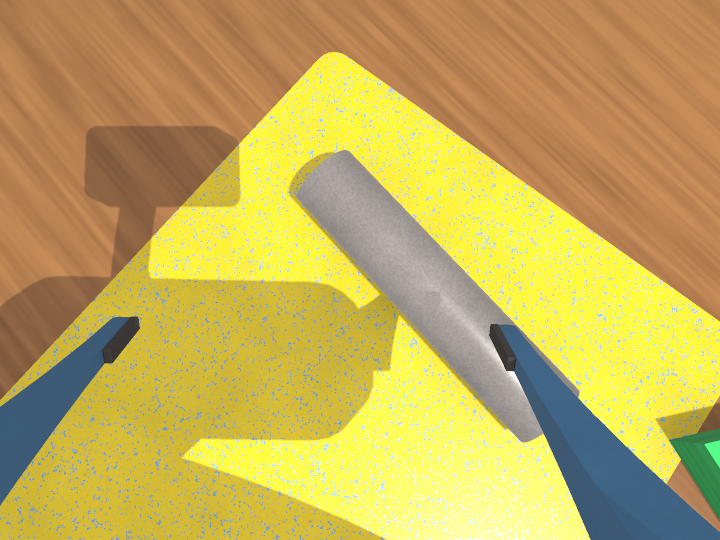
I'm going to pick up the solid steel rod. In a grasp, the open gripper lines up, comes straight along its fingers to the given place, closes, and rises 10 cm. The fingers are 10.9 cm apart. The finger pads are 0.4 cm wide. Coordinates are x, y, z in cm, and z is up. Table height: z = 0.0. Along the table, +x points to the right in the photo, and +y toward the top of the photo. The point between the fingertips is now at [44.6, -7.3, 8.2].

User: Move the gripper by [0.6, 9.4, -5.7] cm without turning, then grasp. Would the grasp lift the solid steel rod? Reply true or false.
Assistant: false
